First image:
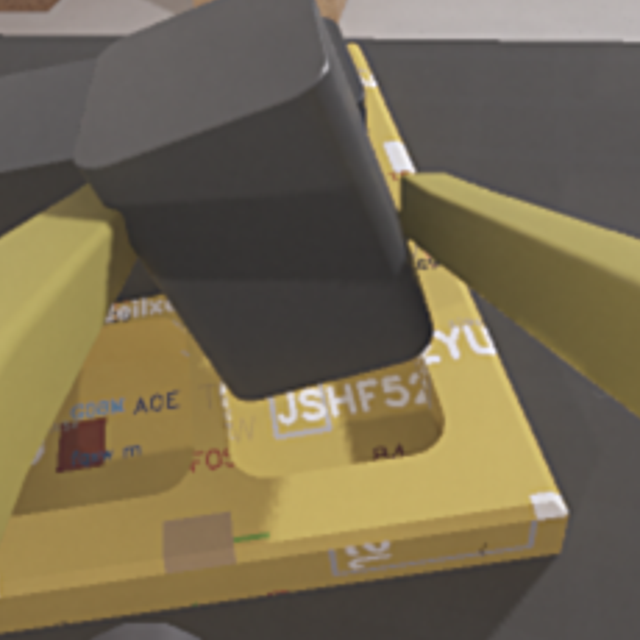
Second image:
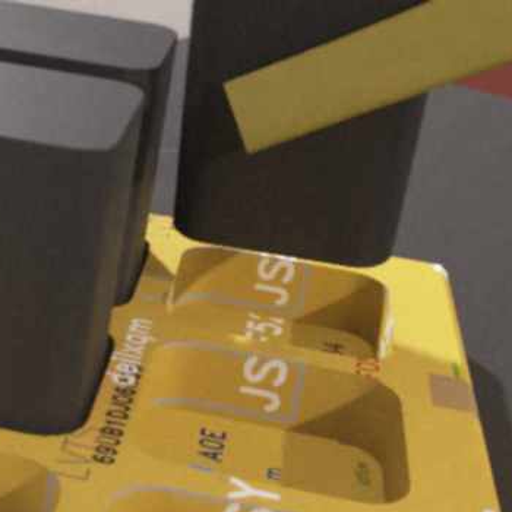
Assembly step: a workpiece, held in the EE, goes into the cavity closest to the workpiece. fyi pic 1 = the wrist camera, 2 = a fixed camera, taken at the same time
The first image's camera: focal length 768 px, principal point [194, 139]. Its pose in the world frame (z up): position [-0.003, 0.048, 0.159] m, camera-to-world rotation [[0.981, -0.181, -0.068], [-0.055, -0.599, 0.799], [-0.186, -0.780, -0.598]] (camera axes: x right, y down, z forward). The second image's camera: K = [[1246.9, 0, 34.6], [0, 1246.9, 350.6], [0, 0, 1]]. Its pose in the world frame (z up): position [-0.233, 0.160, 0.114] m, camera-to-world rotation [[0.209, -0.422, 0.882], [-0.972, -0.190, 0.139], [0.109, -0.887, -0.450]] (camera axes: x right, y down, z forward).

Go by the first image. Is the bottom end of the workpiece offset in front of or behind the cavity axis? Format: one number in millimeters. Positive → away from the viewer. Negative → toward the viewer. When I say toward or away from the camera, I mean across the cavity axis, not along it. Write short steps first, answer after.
The first image: lower end at [317, 298], cavity at [321, 370]
The second image: lower end at [289, 198], cavity at [282, 297]
Let g be the gap along the axis, d the offset away from the first image's camera, and s the offset to the right in the first image
s ≈ 1.4 mm
In the first image it looks 13.8 mm out along the axis: 0.58 g + 0.82 d - 0.01 s = 13.8
In the second image it looks 19.3 mm out along the axis: 0.92 g + 0.01 d + 0.38 s = 19.3
Solving: g = 20.4 mm, d = 2.4 mm
Answer: 2.4

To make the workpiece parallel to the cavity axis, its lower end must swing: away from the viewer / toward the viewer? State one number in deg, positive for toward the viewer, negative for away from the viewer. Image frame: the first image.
-2

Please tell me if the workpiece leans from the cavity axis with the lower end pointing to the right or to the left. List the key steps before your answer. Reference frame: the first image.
Lower end at [317, 298]
50 mm back along its center line: [219, 107]
If it were straight, that would be at [290, 96]
The difference has a component of 71.8 px to the left
At about 6.07 px/mm, that's 71.8 / 6.07 = 11.8 mm
Its top leans asin(11.8 / 50) = 14° that way, so its lower end points to the right
Answer: Right

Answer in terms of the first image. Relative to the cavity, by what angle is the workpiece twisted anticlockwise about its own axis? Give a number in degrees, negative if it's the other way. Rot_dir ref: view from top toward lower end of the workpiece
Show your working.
Across its lower end, its midline runs from [224, 325] to [417, 269]
Matched to the cavity, that would run from [224, 330] to [416, 265]
So it's rolled about 3° clockwise
Answer: -3

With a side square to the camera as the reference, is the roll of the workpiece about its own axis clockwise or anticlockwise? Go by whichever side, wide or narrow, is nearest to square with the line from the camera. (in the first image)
Clockwise

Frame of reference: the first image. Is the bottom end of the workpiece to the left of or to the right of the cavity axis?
Right
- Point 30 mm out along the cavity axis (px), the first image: [307, 276]
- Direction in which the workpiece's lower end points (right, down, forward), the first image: [0.41, 0.75, 0.52]
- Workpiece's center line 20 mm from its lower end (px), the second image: [304, 106]
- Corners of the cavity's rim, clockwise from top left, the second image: [185, 240], [387, 277], [397, 365], [161, 321]
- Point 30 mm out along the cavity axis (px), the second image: [313, 155]
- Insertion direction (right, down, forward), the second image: [-0.11, 0.89, 0.45]
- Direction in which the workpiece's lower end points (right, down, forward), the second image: [0.00, 0.77, 0.63]
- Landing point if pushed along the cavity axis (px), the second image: [269, 292]
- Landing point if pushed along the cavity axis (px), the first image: [326, 359]

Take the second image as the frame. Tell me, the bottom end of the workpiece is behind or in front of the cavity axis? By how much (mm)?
Behind, 1.5 mm
